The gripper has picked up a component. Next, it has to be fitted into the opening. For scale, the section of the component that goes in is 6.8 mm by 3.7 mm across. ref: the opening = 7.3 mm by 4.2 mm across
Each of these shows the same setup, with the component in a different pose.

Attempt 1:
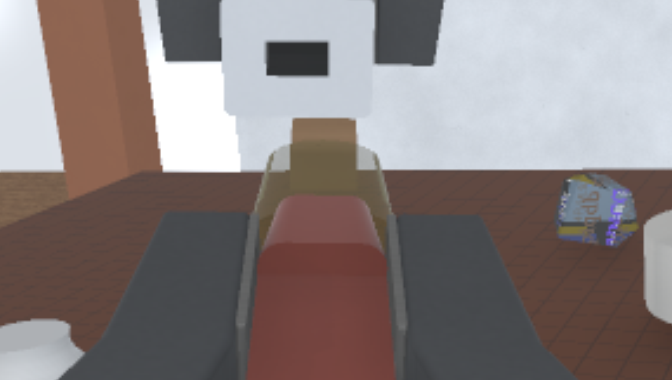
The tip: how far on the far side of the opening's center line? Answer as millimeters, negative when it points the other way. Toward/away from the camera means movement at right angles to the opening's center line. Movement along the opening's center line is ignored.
4.4
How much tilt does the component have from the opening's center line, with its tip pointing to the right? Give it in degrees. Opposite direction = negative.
0
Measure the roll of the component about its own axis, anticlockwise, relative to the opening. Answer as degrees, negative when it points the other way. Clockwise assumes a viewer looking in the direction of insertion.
0
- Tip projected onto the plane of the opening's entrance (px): (324,96)

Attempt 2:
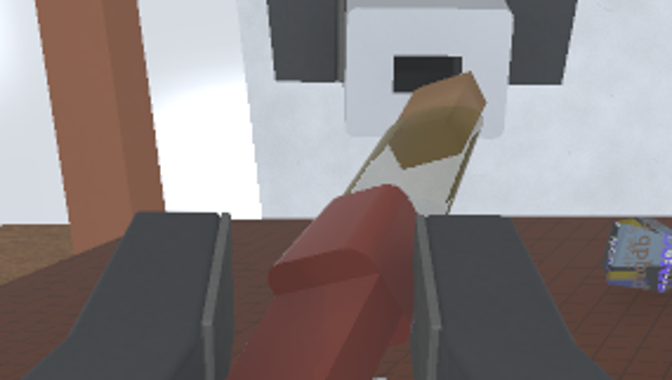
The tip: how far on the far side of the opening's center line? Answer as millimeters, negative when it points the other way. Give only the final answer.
1.3
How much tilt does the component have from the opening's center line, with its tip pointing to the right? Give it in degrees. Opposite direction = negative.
23
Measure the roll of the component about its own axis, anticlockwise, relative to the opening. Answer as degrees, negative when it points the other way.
28
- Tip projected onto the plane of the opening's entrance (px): (449,80)

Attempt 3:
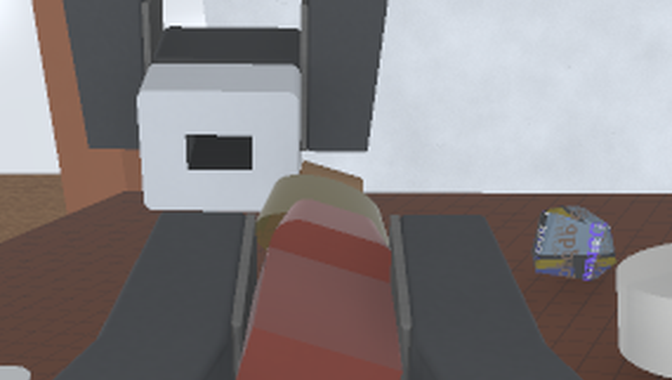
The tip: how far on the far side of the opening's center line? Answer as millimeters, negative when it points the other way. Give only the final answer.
1.7
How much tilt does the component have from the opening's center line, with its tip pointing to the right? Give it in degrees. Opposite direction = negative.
2
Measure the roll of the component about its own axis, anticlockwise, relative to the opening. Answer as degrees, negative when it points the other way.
-17
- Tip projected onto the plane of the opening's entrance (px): (327,178)

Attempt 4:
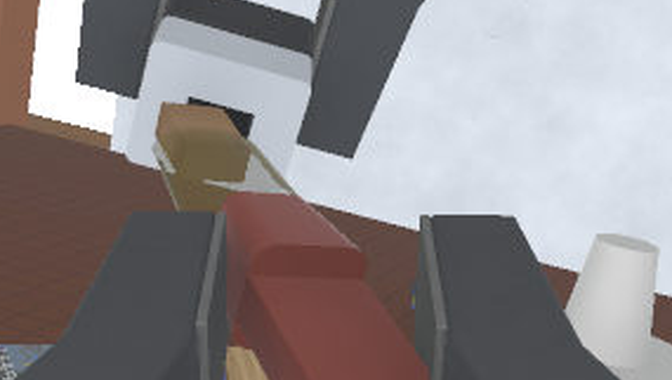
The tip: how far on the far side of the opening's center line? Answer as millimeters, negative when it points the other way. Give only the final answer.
-0.1
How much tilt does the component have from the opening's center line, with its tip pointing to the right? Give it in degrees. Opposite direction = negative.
-22
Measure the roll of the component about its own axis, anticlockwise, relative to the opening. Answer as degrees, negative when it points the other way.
1
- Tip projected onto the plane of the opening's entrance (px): (187,114)

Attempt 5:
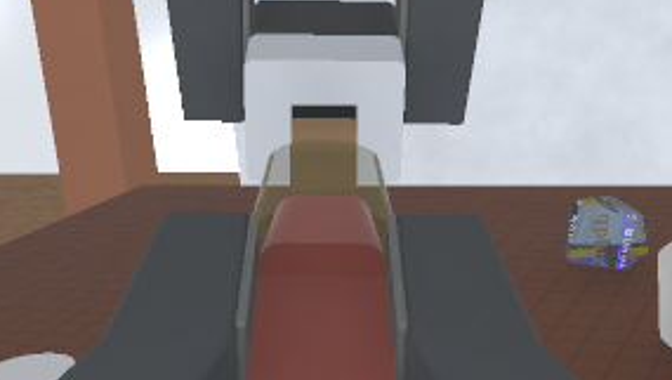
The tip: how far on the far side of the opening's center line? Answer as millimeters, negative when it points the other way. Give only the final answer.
0.2
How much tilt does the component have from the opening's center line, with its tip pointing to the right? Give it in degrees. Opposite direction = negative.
0
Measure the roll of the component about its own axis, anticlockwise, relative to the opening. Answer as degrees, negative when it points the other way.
0
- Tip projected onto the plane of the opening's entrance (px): (324,125)

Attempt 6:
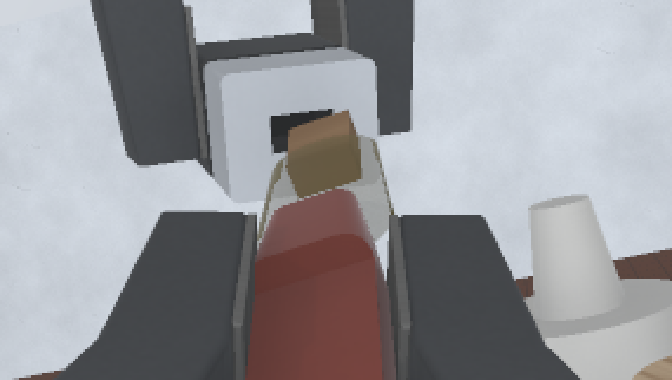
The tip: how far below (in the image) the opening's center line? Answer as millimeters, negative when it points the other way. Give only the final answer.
-0.1
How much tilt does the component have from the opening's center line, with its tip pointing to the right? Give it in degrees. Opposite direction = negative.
18
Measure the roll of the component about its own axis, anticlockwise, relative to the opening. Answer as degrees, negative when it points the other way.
18
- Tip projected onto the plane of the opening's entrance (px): (320,129)

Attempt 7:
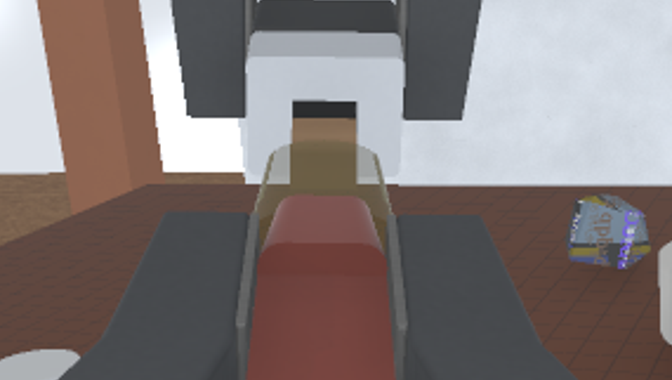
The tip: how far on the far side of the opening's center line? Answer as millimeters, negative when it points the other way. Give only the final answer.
-0.2
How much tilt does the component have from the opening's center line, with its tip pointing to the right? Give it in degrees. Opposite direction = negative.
0
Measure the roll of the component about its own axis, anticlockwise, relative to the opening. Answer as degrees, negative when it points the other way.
0
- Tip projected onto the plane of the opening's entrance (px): (324,116)
